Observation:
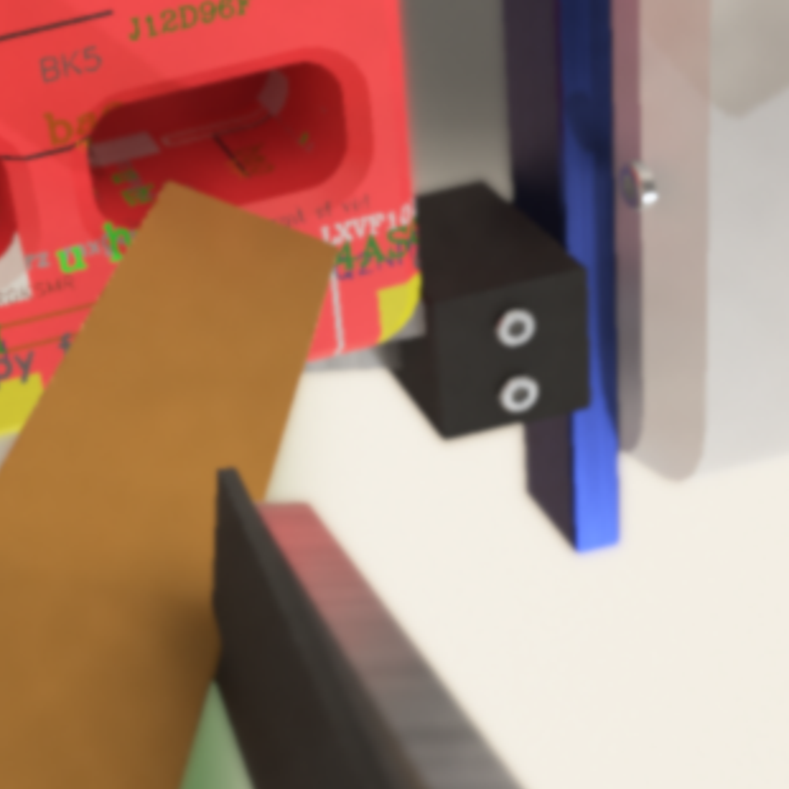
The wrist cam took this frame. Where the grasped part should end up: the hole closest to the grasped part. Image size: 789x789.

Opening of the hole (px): (223, 154)
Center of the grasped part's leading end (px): (243, 237)
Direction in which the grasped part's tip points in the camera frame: [0.31, -0.42, 0.85]
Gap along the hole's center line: 3.8 mm
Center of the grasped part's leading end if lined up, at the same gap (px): (235, 167)
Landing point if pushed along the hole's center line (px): (231, 221)
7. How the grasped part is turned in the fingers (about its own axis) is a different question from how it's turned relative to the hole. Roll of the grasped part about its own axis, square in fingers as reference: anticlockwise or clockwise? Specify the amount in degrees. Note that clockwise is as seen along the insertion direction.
Clockwise, 17 degrees
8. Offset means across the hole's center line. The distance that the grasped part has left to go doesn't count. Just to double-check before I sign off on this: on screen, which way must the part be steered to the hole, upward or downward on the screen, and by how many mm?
Upward, 6.7 mm
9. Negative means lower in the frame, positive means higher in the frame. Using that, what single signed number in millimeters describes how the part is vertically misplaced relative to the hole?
-6.7 mm
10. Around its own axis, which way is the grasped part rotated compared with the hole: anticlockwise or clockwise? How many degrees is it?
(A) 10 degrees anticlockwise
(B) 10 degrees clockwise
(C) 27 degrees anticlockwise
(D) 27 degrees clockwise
D
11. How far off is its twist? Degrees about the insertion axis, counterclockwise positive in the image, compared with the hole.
-27
